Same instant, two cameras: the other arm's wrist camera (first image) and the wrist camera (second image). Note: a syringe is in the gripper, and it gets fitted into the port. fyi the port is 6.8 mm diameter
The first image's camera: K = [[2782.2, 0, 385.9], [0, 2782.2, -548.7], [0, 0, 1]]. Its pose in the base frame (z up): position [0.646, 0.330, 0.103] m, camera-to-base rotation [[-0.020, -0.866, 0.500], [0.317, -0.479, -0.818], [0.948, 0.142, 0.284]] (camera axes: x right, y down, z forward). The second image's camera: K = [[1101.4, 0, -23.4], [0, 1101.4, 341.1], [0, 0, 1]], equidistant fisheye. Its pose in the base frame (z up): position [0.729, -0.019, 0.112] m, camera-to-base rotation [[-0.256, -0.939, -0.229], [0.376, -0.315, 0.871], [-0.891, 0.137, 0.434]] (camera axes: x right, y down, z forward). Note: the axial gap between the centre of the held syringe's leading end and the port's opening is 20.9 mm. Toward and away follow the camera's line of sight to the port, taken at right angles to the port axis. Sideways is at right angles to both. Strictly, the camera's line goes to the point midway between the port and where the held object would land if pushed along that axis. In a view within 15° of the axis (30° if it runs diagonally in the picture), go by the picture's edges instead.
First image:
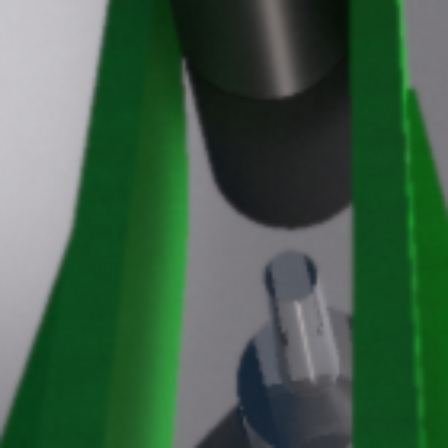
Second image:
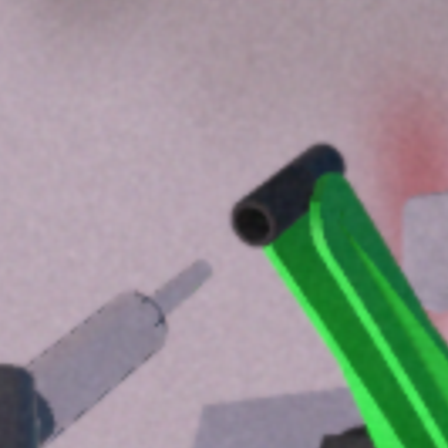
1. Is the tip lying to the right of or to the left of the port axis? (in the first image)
Left

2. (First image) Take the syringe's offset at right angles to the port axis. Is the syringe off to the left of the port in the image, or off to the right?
It's off to the left.

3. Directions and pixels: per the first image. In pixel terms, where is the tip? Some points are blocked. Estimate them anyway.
[290, 276]

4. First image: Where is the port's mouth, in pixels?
[292, 151]

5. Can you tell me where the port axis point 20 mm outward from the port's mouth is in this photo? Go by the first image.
[314, 272]

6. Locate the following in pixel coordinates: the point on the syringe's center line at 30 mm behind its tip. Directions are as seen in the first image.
[319, 421]

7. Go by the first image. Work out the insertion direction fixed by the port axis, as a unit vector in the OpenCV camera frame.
[-0.04, -0.59, -0.80]

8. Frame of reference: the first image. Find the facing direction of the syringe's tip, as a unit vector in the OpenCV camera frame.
[-0.04, -0.59, -0.80]

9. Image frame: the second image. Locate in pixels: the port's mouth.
[252, 224]

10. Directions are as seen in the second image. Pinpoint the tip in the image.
[203, 268]

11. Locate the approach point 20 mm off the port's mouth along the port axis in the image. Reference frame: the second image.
[198, 267]

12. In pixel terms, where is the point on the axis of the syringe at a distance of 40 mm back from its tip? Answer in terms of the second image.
[64, 382]

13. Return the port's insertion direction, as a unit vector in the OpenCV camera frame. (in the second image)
[0.64, -0.45, 0.63]

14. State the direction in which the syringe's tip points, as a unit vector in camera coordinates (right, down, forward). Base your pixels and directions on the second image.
[0.64, -0.45, 0.63]

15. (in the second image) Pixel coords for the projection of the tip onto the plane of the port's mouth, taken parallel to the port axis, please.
[259, 222]

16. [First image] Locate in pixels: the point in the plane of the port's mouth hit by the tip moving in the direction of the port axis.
[265, 149]

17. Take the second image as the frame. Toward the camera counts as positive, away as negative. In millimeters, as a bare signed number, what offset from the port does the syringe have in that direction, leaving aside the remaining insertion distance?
1.5

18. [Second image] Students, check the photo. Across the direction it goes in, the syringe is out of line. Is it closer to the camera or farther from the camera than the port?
Closer

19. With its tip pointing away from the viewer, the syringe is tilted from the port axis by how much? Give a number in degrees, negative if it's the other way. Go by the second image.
0
